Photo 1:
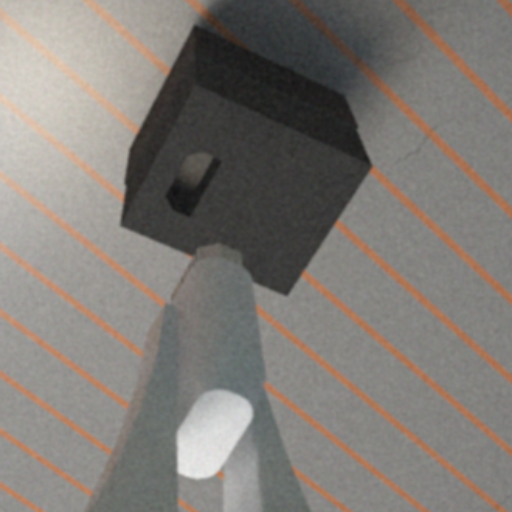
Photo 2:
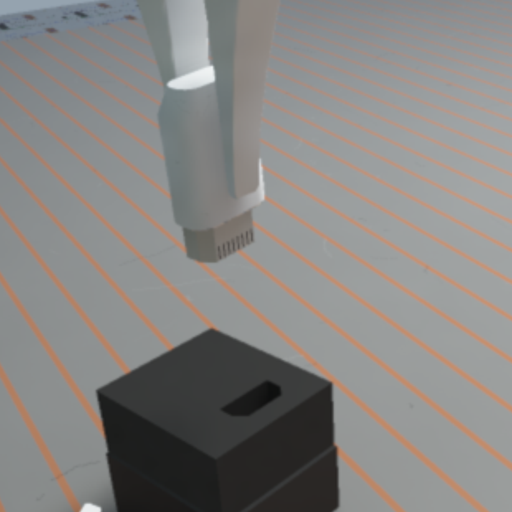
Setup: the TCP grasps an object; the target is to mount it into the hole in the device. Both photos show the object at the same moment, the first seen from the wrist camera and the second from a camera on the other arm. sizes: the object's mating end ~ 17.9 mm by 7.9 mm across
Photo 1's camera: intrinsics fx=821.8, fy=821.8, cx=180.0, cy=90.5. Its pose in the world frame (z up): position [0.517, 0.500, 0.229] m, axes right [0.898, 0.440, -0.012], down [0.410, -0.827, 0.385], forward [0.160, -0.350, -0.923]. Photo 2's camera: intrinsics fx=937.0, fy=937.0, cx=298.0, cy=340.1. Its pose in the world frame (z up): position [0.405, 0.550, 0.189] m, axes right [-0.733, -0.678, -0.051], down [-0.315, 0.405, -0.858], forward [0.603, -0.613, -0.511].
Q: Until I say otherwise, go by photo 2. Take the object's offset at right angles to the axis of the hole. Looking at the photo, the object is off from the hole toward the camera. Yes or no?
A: Yes
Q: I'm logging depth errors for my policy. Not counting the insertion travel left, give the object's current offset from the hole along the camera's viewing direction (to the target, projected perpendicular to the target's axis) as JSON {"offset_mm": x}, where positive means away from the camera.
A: {"offset_mm": -3}
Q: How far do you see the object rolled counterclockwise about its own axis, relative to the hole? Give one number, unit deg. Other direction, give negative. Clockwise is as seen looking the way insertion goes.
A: 0
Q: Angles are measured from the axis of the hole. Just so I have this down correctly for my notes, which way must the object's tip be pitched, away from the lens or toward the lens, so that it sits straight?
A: Toward
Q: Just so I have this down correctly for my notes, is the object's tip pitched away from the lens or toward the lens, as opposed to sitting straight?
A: Away
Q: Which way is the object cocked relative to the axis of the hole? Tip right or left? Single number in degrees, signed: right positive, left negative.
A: 2
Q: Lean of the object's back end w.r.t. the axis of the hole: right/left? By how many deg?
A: 2° left
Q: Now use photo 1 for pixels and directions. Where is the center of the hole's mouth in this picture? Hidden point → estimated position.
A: [191, 183]
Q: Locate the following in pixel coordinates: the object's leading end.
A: [202, 279]
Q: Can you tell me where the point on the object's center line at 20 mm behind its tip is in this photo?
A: [204, 343]
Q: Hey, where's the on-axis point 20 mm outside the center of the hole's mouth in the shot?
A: [191, 225]
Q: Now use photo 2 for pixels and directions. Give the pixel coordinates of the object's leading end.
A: [225, 247]
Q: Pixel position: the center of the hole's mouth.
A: [254, 399]
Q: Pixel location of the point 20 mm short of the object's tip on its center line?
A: [215, 171]
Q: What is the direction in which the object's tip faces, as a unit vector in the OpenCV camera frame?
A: [0.07, 0.83, 0.55]
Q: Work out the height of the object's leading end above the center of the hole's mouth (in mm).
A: 47
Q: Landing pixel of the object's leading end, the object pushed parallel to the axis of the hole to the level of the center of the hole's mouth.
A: [241, 408]
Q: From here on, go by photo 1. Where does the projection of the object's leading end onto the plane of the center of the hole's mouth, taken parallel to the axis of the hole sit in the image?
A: [199, 167]
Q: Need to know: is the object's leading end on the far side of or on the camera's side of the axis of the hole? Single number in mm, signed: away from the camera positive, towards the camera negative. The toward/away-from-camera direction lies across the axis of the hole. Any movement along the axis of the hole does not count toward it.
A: -5
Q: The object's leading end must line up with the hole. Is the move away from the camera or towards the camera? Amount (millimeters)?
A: 5 mm away
